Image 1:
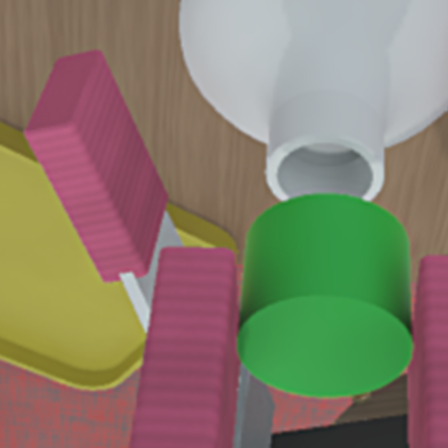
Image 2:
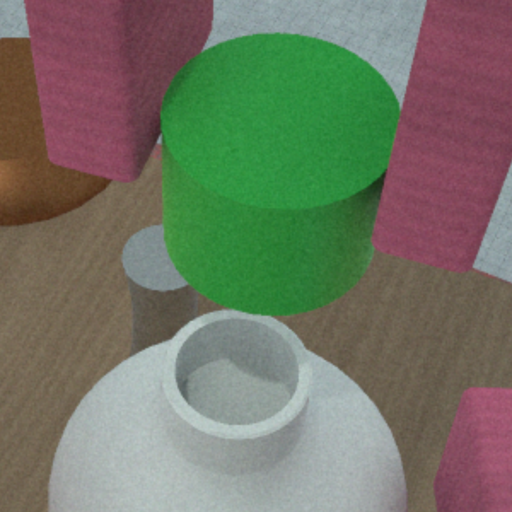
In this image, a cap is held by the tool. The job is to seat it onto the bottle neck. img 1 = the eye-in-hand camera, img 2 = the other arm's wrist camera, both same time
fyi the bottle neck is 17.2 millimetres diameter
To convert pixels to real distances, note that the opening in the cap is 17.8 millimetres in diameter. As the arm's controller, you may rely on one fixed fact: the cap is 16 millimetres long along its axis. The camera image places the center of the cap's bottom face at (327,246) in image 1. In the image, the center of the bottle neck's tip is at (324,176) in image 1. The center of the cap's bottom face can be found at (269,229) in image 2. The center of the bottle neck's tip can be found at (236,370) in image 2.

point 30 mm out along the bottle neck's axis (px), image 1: (318,346)
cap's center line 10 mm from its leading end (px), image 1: (325,307)
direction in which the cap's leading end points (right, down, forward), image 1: [0.03, -0.74, 0.68]
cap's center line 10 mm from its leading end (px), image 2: (276,163)
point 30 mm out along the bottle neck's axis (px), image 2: (250,197)
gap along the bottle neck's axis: 0.0184 m
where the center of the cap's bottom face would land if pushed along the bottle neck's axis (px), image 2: (258,328)
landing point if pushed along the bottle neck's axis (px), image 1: (330,147)
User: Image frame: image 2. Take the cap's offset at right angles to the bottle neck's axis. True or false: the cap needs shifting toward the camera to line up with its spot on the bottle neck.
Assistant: True
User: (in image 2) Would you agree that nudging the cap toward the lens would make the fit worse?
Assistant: No
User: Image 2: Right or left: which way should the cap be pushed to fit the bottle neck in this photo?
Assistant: It should be pushed to the left.
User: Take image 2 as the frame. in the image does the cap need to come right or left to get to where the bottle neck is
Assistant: left
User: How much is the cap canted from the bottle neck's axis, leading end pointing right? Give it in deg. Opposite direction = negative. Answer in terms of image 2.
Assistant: -0.1
